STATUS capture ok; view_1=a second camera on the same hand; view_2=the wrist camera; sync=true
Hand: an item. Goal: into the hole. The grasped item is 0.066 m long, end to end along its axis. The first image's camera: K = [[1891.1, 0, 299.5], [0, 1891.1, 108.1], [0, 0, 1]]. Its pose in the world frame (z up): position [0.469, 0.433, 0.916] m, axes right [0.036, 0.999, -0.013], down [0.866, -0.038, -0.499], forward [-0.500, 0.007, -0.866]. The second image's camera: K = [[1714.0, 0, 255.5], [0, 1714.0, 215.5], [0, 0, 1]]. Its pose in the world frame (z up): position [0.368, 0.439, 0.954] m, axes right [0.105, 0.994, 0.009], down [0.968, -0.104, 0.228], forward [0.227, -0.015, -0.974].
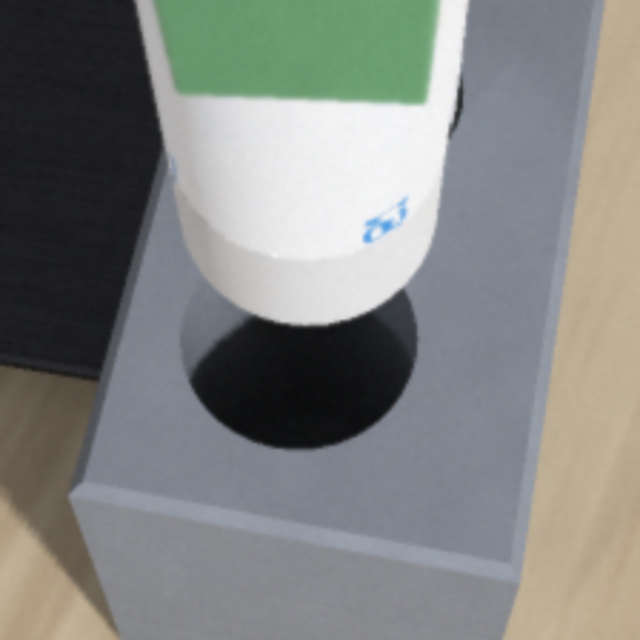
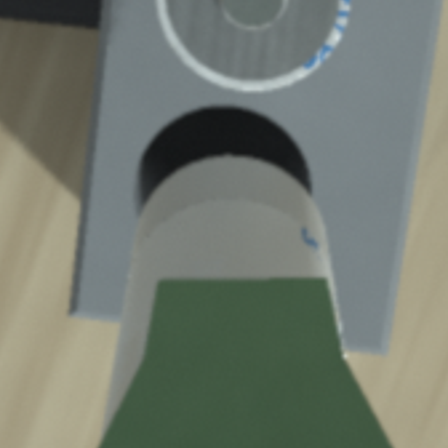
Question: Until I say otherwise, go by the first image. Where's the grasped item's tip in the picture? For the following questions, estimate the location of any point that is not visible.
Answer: x=308, y=203
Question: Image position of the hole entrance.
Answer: x=298, y=336
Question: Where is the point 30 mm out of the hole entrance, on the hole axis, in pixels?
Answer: x=293, y=163
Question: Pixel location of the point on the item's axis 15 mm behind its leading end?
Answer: x=305, y=115
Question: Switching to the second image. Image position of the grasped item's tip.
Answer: x=230, y=247
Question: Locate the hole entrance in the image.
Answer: x=222, y=193
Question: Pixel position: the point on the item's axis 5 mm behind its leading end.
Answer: x=230, y=265
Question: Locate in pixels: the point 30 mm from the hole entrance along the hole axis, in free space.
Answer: x=219, y=263
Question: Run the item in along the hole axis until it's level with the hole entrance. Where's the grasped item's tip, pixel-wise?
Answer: x=231, y=193
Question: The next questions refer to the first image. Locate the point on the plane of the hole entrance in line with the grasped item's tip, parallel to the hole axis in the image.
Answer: x=310, y=337
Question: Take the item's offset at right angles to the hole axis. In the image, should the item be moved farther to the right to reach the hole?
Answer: No
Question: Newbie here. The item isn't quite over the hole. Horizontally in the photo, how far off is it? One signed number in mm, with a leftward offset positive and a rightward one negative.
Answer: -1.0 mm
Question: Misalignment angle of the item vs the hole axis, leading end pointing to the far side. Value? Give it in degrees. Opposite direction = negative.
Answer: 5
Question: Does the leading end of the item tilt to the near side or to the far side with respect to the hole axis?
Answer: far side
